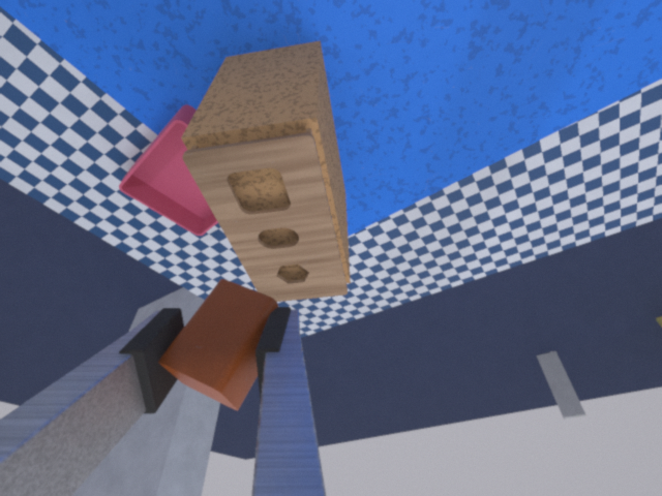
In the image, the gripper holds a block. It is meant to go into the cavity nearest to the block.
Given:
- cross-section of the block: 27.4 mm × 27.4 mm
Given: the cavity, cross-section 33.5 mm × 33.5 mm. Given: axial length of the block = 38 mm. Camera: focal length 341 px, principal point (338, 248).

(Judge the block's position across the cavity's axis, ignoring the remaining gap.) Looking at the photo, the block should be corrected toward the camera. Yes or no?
No

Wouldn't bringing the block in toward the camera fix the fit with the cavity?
No

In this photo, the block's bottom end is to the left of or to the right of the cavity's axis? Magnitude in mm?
7.6 mm right

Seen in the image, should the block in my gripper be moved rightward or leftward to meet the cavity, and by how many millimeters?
Leftward, 7.6 mm

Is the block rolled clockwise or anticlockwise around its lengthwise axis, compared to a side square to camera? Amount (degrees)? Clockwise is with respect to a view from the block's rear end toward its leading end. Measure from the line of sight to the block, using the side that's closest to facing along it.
27 degrees anticlockwise

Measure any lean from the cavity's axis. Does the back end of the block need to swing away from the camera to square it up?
No

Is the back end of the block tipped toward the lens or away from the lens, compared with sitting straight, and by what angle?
Away from the lens, 11°

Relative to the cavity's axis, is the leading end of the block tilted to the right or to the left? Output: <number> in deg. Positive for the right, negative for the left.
22

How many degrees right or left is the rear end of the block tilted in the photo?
22° left.

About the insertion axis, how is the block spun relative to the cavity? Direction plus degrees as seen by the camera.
CW 8°

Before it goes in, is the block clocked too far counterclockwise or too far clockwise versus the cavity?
clockwise
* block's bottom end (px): (253, 304)
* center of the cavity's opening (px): (259, 192)
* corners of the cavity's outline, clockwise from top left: (223, 174), (278, 166), (292, 209), (243, 215)
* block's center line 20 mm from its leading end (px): (227, 344)
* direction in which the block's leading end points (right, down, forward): [0.39, -0.72, 0.57]
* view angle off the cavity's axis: 40 degrees
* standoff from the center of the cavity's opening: 87.0 mm
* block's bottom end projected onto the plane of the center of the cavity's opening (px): (275, 182)
